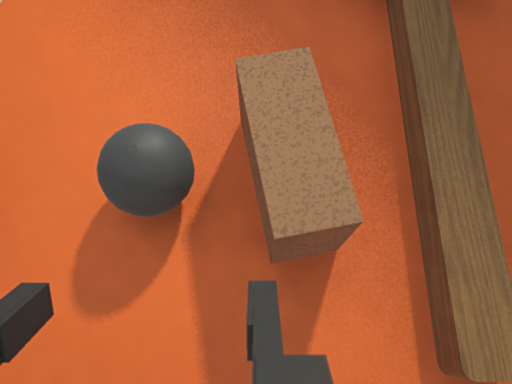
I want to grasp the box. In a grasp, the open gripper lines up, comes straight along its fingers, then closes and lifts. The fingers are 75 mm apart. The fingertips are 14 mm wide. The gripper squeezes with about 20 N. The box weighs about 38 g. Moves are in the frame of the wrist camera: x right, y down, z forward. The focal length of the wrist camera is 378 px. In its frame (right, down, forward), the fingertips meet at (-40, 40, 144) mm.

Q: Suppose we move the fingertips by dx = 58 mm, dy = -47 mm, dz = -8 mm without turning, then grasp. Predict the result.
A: The fingers miss it, and close on air.
